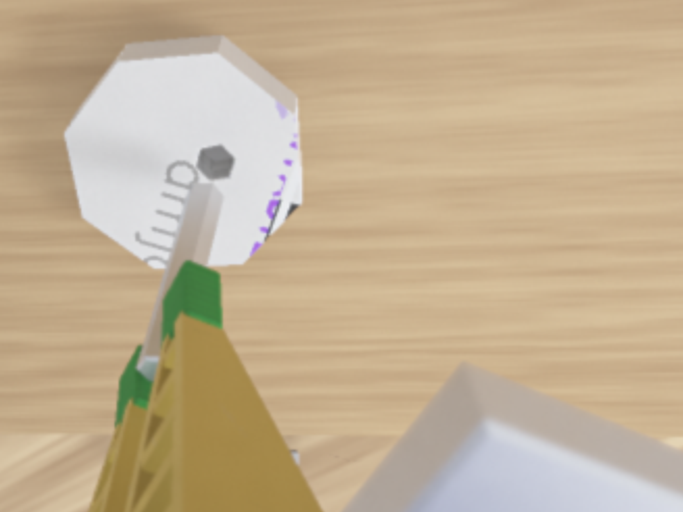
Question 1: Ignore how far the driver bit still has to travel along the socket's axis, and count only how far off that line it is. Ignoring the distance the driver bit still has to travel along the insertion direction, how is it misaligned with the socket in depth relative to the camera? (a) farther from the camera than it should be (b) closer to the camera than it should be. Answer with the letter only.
a
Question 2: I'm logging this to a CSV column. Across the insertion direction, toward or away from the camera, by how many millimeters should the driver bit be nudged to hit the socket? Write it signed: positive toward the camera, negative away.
3.4
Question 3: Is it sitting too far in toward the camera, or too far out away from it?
Too far out away from it
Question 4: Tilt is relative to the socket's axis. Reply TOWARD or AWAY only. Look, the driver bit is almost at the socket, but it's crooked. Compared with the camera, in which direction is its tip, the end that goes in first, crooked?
TOWARD
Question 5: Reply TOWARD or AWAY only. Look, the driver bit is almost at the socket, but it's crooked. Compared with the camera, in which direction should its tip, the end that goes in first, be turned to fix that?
AWAY
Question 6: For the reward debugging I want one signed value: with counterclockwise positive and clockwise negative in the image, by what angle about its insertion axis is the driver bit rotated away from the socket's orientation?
-11°
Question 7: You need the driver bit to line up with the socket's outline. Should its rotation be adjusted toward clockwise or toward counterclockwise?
It should be adjusted toward counterclockwise.
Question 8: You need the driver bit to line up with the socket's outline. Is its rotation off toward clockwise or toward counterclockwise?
It's off toward clockwise.
